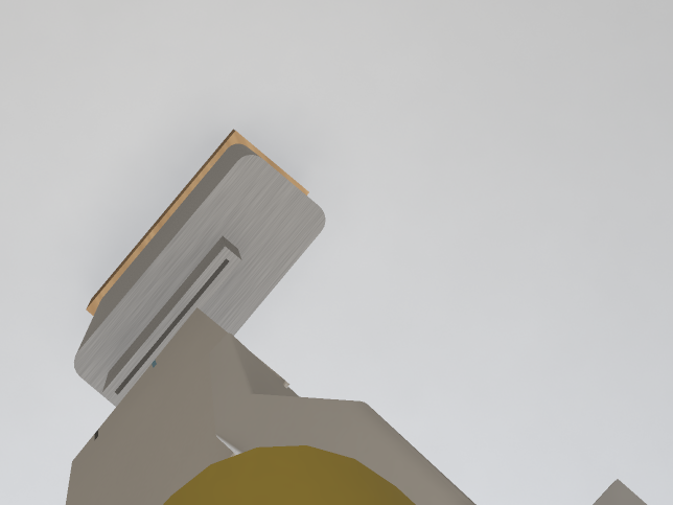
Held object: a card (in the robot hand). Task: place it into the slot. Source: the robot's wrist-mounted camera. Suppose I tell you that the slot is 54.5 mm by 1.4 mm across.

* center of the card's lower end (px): [138, 381]
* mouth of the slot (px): [171, 326]
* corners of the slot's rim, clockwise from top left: [224, 260], [227, 263], [119, 392], [116, 389]
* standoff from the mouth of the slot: 8.9 mm
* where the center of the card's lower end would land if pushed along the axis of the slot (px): [141, 366]
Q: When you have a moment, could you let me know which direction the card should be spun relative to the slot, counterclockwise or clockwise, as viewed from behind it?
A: Counterclockwise
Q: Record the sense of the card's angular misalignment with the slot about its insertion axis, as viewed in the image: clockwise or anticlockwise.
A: clockwise
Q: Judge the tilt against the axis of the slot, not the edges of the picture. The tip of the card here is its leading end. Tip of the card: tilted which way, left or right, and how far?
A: 7° to the left
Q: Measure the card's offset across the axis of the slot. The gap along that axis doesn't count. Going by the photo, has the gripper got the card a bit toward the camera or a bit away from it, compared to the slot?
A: A bit away from the camera, 13.8 mm.
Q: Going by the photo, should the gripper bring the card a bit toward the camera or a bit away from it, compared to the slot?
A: A bit toward the camera, 13.8 mm.
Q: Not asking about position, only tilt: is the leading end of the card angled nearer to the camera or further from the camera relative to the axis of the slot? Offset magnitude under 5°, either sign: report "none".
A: further
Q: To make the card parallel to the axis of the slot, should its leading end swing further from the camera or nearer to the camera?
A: nearer
